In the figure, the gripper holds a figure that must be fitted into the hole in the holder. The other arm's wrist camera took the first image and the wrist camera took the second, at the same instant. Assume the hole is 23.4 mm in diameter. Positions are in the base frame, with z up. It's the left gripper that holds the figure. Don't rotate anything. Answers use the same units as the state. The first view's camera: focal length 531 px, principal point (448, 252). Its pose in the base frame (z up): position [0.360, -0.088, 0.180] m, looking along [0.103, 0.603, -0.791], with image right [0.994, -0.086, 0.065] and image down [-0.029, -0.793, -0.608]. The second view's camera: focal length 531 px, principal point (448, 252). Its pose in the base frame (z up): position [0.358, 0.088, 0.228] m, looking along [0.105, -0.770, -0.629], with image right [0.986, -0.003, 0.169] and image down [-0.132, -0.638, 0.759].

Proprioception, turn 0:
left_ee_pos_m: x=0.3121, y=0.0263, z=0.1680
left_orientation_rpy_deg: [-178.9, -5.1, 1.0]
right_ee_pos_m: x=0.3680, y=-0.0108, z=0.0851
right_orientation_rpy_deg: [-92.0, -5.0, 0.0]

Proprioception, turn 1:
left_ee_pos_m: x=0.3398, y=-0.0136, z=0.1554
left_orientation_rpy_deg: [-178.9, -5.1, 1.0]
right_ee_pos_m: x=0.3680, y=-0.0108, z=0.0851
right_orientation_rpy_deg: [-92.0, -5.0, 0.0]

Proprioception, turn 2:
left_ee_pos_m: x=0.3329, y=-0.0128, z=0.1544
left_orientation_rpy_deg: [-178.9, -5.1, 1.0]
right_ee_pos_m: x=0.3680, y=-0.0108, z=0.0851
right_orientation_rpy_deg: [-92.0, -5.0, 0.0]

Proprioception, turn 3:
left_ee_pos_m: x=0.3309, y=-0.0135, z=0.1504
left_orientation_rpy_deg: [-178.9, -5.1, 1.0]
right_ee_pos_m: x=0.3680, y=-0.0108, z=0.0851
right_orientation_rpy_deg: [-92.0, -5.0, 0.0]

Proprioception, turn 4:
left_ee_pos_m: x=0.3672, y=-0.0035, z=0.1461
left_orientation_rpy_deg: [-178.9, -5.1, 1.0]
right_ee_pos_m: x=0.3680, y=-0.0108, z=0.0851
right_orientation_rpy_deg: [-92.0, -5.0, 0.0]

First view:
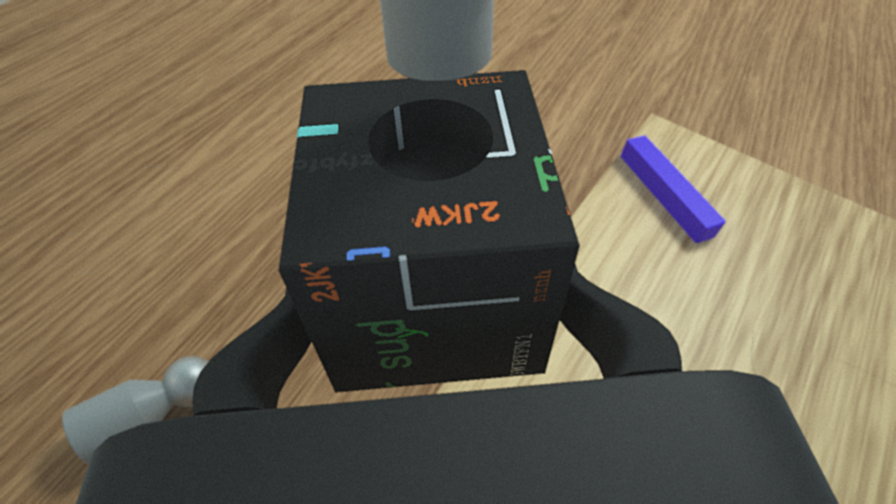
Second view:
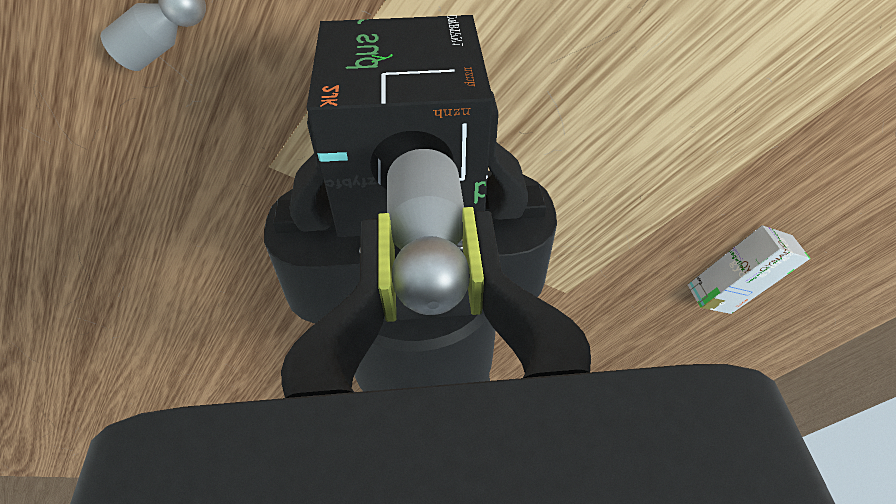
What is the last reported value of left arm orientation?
[-178.9, -5.1, 1.0]

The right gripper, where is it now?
x=0.3680, y=-0.0108, z=0.0851

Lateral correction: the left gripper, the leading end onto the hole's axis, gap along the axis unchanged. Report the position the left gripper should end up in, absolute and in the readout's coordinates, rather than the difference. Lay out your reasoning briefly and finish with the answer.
Now at x=0.3672, y=-0.0035, z=0.1461
Move by x=-0.0026, y=-0.0061, z=-0.0001
x: 0.3672 - 0.0026 = 0.3646
y: -0.0035 - 0.0061 = -0.0096
z: 0.1461 - 0.0001 = 0.1460
So: x=0.3646, y=-0.0096, z=0.1460
